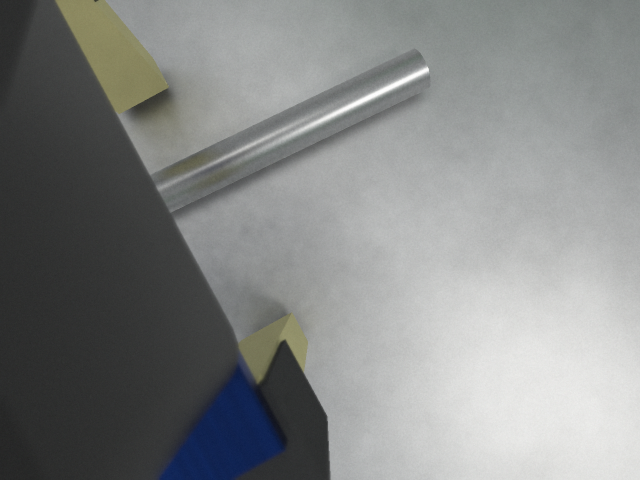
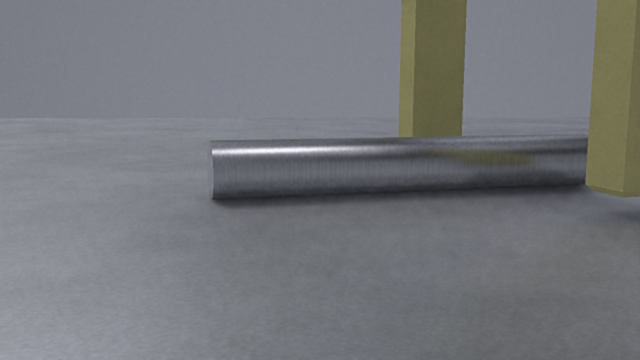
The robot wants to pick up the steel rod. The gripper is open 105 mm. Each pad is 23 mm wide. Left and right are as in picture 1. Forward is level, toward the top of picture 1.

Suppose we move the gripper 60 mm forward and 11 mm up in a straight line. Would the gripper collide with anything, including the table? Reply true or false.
false
